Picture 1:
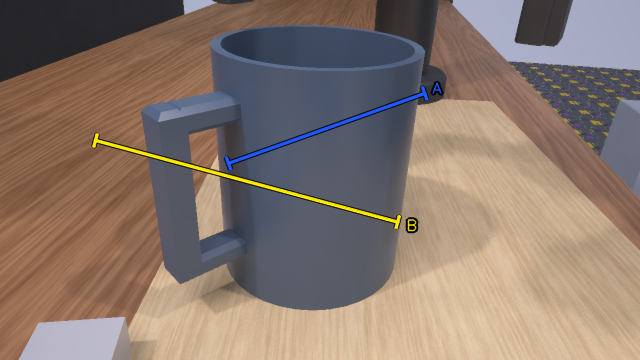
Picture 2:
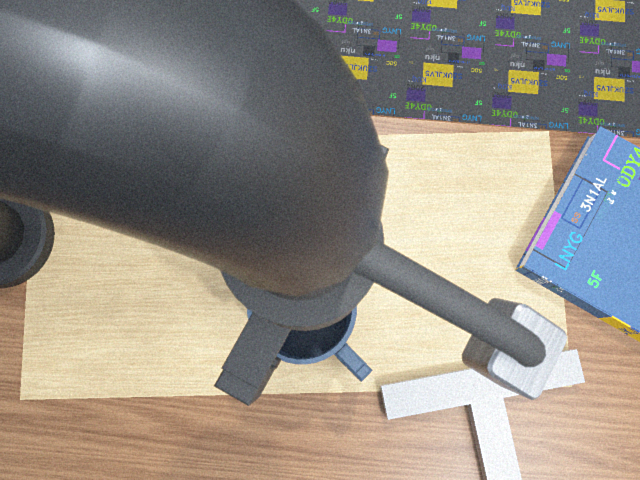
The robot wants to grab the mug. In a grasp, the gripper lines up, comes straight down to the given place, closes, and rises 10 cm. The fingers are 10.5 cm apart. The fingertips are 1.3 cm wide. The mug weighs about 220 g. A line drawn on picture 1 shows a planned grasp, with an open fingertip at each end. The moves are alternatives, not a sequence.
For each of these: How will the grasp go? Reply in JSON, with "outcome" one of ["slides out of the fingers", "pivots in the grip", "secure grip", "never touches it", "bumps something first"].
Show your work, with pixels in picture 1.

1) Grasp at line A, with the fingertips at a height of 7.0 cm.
Open fingertips: (228, 163) and (424, 93)
Way in: clear.
The fingers overlap it by 2.4 cm from their tips.
Width at the pads: 7.2 cm
Once gripped, the pads press on it about 20° from head-on.
Weight: about 220 g
Center of mass: (302, 176), 2.1 cm horizontally from the middle of where it's gripped
The pads can hold that.
Answer: {"outcome": "secure grip"}

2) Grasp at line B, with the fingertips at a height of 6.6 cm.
Open fingertips: (95, 140) and (397, 222)
Way in: clear.
The fingers overlap it by 1.6 cm from their tips.
Width at the pads: 1.3 cm
Once gripped, the pads press on it head-on.
Weight: about 220 g
Center of mass: (302, 176), 5.6 cm horizontally from the middle of where it's gripped
The pads can hold that.
Answer: {"outcome": "secure grip"}
